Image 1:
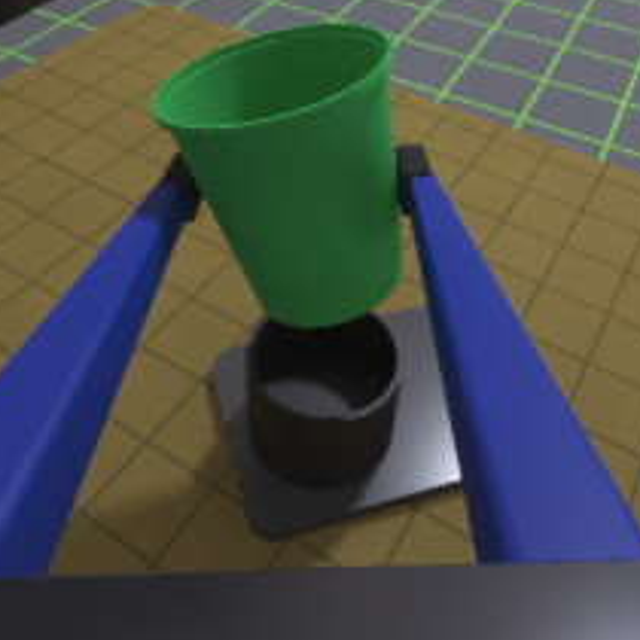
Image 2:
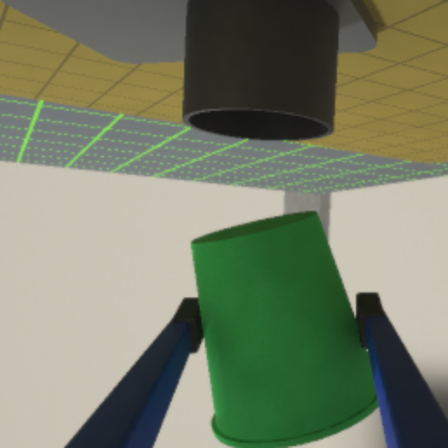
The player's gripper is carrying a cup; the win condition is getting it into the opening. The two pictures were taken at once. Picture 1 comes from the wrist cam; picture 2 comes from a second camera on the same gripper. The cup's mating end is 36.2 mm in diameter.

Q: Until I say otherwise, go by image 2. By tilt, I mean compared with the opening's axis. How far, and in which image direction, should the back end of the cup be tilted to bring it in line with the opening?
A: 17° to the left
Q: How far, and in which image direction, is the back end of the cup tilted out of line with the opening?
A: 17° to the right
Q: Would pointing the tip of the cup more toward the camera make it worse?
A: Yes
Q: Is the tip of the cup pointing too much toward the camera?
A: Yes
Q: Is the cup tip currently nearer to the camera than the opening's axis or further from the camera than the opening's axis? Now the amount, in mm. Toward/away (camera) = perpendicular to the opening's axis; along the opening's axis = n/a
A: further, 1 mm
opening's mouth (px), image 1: (325, 353)
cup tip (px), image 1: (330, 276)
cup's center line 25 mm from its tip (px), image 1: (305, 188)
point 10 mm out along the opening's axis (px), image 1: (326, 327)
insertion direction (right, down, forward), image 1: [-0.05, 0.81, 0.59]
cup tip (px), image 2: (254, 226)
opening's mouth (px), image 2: (258, 126)
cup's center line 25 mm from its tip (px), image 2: (275, 310)
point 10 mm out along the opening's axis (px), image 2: (257, 163)
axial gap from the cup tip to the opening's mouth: 27 mm
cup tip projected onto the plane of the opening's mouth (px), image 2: (259, 127)
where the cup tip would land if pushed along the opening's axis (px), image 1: (325, 350)
